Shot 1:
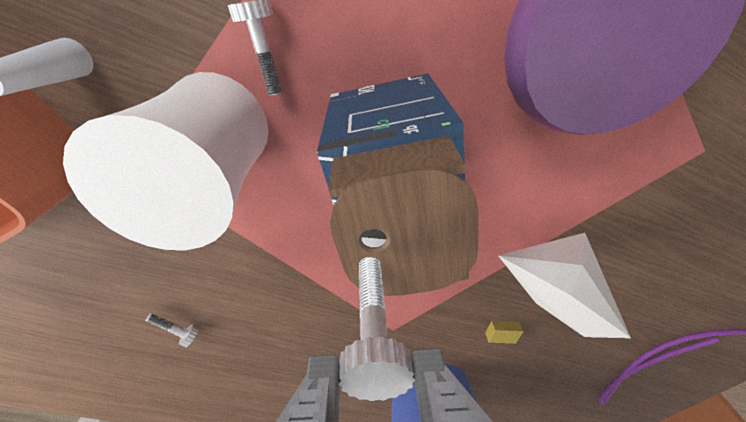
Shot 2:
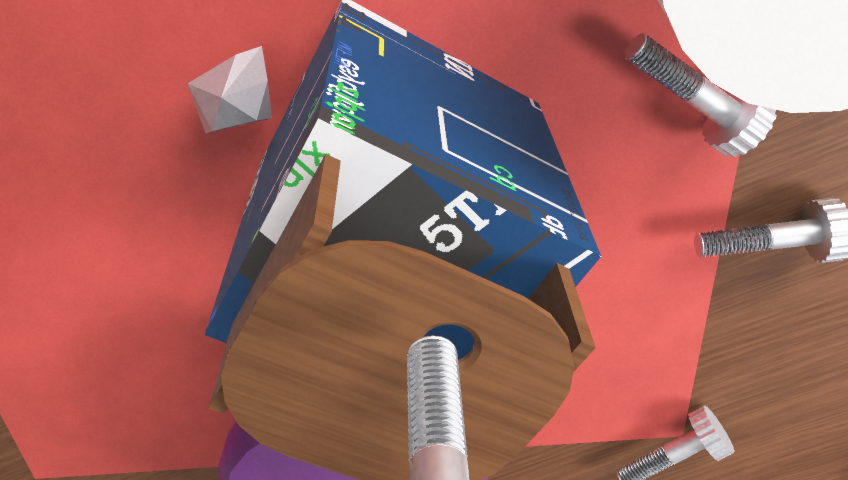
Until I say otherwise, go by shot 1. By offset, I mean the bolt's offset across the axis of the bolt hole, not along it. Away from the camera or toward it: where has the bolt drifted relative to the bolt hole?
Away from it
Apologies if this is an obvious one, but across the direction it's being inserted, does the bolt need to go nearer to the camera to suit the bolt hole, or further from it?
nearer
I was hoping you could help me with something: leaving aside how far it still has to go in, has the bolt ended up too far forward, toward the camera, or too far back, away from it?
back
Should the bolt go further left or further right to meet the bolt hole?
right
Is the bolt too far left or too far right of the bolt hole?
left
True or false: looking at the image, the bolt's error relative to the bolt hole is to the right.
False
